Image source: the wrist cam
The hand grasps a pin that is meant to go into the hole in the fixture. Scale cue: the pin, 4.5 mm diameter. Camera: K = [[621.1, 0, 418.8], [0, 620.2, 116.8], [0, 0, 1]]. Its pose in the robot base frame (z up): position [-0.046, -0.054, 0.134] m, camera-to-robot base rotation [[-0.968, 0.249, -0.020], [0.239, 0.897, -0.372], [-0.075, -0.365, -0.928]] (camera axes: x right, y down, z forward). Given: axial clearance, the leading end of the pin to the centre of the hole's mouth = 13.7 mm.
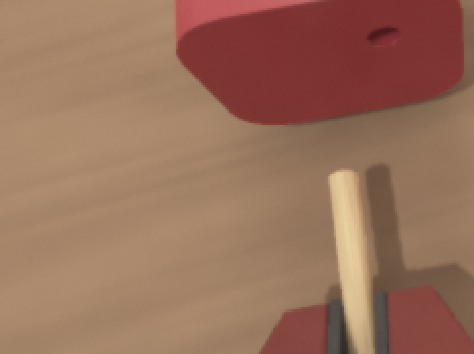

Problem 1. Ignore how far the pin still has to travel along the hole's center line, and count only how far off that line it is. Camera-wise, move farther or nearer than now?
Nearer
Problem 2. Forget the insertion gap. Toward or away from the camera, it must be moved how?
Toward the camera
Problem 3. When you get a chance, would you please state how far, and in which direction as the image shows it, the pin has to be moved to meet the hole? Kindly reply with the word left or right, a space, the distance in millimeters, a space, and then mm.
right 9.0 mm
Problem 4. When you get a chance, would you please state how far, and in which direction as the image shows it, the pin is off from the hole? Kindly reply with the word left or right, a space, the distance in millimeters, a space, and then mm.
left 9.0 mm
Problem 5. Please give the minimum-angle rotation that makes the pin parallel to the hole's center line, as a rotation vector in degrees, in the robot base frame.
[0, 0, 0]
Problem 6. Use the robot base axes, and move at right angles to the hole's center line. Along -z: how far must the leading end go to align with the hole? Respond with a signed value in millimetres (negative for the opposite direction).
-15.1
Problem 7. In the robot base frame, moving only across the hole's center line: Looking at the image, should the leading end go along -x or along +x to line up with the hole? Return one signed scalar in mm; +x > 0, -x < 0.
-10.6
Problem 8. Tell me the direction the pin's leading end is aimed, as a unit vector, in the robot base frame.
[-0.08, -1.00, 0.00]
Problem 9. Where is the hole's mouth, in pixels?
[384, 37]
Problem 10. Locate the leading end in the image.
[342, 172]
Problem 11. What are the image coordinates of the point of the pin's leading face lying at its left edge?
[332, 173]
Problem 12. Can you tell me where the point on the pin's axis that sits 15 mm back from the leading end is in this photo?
[354, 268]
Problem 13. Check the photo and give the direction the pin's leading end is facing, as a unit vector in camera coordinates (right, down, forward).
[-0.16, -0.91, 0.37]
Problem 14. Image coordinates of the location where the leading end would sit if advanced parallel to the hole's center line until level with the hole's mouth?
[332, 93]
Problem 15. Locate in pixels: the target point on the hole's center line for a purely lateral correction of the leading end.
[399, 125]
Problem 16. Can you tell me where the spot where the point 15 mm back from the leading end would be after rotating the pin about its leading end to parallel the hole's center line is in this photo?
[355, 268]
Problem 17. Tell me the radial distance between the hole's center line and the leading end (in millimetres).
18.5 mm
